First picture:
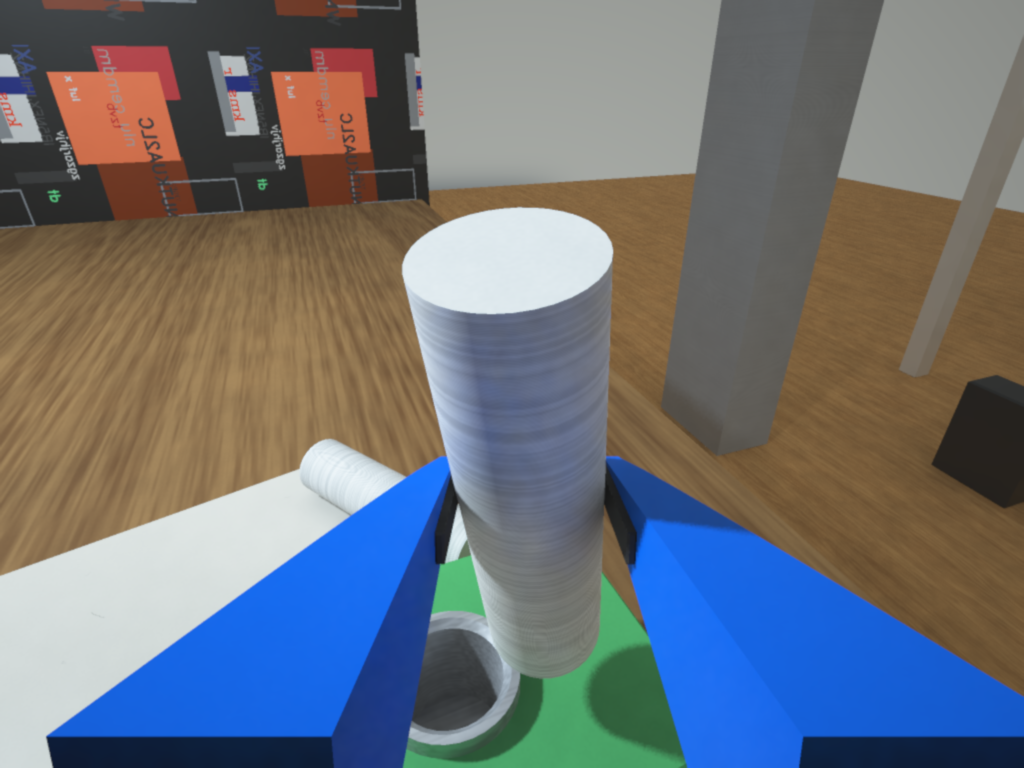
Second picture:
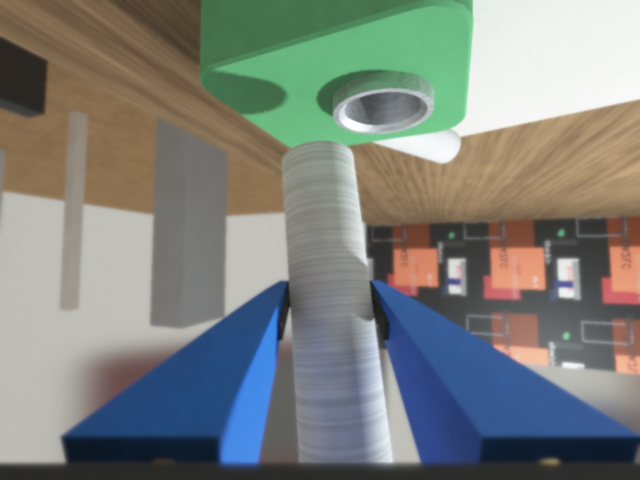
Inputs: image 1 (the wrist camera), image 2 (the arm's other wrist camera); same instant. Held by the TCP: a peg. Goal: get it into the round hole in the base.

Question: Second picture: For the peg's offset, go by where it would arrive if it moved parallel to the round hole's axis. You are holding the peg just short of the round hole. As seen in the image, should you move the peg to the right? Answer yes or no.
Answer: Yes
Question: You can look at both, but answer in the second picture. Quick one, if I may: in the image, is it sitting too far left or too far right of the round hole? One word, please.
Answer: left
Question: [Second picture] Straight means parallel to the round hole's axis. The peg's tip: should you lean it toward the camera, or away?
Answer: toward
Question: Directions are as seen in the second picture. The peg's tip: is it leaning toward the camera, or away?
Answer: away
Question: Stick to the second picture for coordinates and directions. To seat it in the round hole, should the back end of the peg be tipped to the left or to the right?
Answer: left
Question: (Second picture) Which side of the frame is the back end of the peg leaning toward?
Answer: Right
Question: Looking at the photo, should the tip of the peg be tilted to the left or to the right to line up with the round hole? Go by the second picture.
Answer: To the right.
